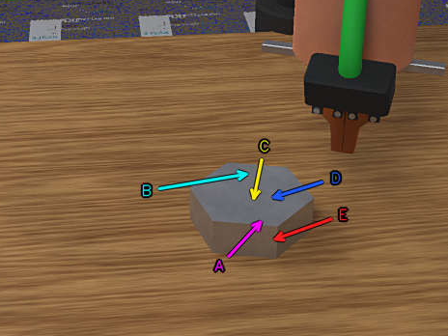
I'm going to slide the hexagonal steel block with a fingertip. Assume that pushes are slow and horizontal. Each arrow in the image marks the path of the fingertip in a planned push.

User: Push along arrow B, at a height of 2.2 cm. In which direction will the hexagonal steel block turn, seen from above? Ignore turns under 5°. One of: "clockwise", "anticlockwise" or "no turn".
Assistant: clockwise

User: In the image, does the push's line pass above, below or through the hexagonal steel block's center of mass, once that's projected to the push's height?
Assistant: Above it

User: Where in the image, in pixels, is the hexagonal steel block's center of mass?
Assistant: [251, 208]

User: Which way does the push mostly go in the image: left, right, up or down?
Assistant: right

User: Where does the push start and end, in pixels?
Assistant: From [159, 188] to [246, 174]
